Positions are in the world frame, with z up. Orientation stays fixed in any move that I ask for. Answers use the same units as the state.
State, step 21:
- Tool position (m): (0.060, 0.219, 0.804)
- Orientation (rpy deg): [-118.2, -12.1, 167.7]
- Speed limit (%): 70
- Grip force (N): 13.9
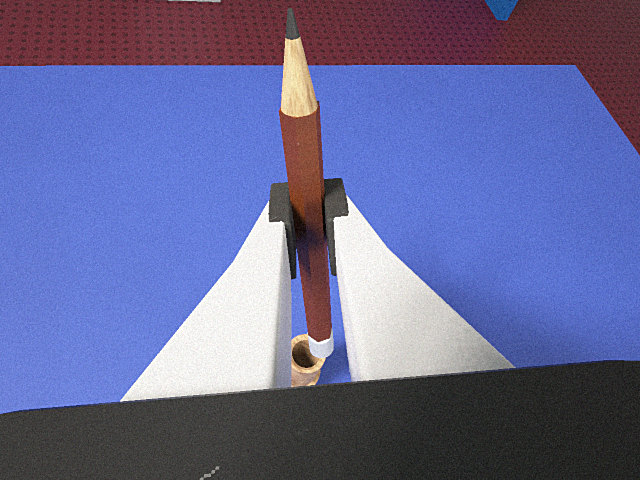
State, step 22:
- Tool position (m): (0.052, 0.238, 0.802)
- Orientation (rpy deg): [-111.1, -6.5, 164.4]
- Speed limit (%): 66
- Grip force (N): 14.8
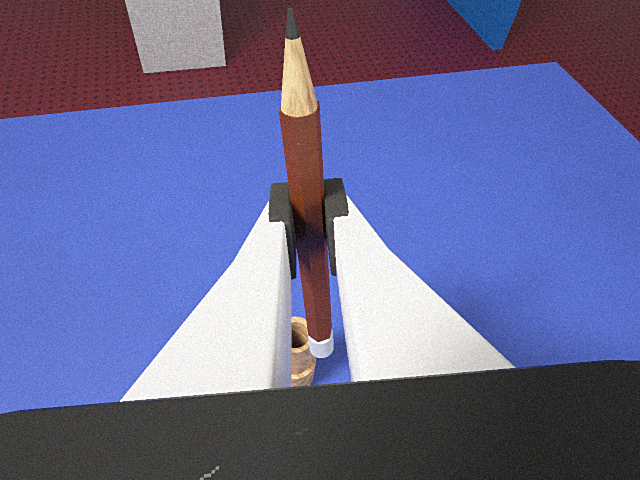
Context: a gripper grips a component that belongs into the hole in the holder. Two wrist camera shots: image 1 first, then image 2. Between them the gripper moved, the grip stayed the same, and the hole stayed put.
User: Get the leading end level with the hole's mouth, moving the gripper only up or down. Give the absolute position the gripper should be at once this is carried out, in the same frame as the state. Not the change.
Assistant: (0.052, 0.238, 0.797)
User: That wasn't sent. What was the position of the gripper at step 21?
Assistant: (0.060, 0.219, 0.804)
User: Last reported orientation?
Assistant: [-111.1, -6.5, 164.4]
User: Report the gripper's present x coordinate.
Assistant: 0.052
